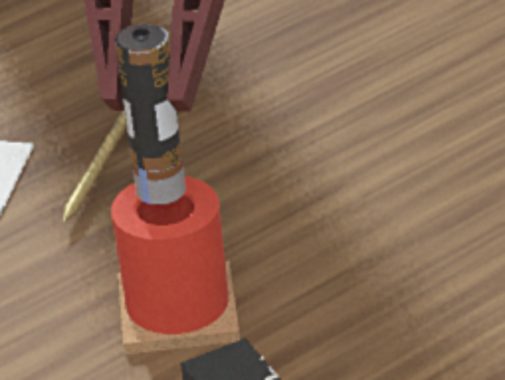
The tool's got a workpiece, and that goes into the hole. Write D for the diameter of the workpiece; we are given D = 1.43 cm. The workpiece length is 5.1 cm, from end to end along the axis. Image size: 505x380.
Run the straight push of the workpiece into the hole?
Yes. It's lined up and straight, so push it straight in.
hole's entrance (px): x=165, y=206
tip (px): x=161, y=190
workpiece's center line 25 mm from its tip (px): x=151, y=116
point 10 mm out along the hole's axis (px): x=161, y=177
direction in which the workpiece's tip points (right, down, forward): [0.05, 0.70, 0.72]
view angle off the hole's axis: 54°
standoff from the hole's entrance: 5.6 mm
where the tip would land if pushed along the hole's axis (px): x=163, y=206
